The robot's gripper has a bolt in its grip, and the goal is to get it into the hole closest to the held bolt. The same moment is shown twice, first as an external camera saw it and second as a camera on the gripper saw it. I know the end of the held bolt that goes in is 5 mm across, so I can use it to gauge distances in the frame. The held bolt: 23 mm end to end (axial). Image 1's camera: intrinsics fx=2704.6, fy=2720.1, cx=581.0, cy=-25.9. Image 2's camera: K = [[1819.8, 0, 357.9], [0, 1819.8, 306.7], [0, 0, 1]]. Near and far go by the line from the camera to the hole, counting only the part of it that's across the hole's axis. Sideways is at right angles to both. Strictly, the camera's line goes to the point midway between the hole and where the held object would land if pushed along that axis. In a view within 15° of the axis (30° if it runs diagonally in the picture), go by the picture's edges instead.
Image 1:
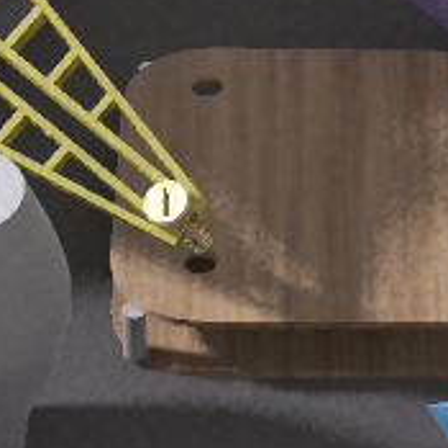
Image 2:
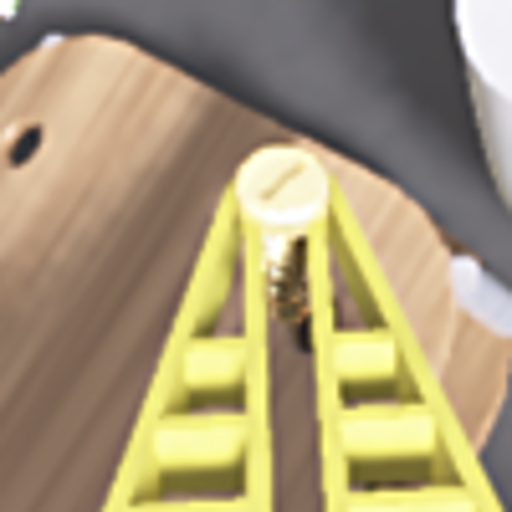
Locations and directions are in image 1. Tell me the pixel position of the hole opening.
(200, 260)
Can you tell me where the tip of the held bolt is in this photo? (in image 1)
(200, 242)
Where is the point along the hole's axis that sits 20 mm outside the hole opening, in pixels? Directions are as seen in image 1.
(200, 186)
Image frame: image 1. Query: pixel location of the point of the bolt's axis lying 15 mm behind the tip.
(178, 216)
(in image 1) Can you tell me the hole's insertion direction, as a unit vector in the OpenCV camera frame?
[-0.08, 0.81, 0.58]
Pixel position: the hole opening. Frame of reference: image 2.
(311, 321)
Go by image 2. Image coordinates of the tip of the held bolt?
(288, 306)
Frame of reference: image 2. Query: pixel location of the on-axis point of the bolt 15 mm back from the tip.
(284, 227)
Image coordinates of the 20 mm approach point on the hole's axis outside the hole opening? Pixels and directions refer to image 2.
(212, 256)
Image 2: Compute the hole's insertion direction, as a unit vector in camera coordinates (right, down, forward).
[0.50, 0.35, 0.79]
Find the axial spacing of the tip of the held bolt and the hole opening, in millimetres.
5.0 mm
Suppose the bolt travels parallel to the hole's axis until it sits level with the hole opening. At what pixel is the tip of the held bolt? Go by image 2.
(311, 321)
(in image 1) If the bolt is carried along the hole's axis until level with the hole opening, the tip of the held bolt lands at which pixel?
(200, 260)
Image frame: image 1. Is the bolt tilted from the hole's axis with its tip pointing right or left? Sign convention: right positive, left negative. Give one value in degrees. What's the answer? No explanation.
17.2
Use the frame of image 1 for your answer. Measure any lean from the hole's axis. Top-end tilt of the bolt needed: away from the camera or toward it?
The top end needs tilting 27.0° away from the camera.
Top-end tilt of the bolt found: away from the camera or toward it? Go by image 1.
The top end is tilted 27.0° toward the camera.
